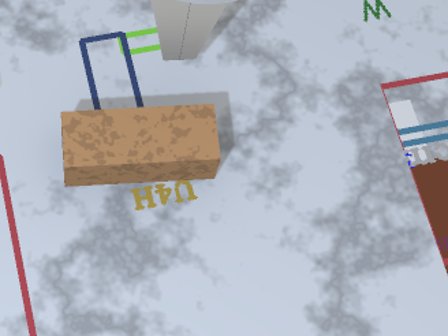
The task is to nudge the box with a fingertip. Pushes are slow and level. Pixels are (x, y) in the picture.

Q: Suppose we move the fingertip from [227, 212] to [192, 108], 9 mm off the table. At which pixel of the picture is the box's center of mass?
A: [138, 145]

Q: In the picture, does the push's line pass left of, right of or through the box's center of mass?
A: Right of it

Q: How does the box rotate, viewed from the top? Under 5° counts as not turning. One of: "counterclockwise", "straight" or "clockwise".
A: counterclockwise
